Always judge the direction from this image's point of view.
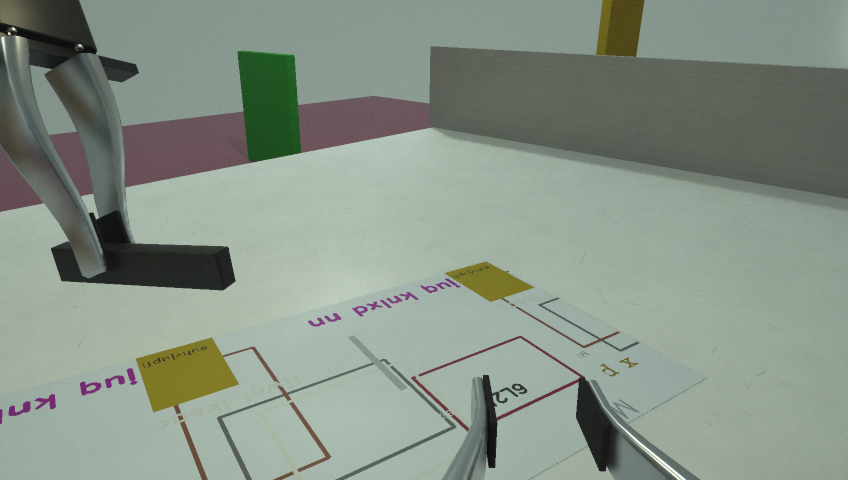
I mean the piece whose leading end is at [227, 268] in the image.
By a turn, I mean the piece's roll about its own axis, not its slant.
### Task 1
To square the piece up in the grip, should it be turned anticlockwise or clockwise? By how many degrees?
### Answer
clockwise, 14°
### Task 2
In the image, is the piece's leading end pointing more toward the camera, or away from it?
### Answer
toward
